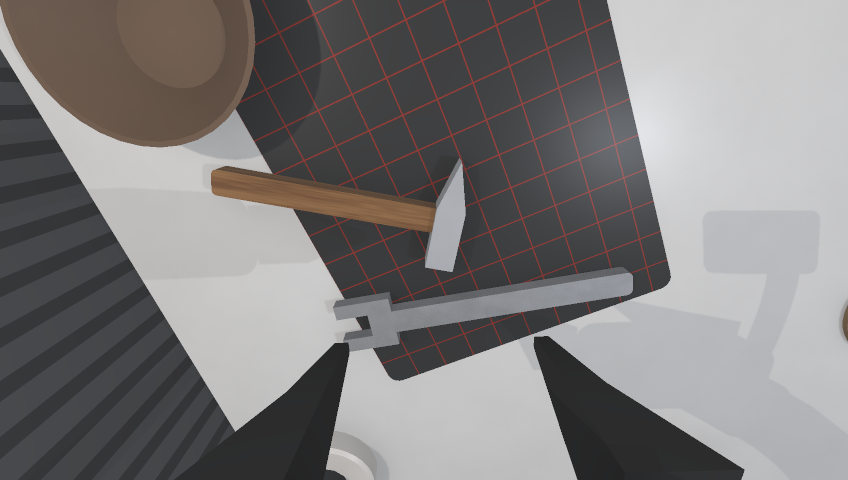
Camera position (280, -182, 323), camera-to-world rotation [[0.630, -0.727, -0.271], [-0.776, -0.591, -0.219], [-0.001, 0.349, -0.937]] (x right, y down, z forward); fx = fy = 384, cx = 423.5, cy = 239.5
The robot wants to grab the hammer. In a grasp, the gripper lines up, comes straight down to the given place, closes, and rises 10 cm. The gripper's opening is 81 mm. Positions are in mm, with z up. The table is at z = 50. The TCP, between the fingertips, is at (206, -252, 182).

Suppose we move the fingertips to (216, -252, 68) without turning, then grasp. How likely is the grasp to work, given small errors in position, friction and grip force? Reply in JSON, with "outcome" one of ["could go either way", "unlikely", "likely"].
{"outcome": "could go either way"}
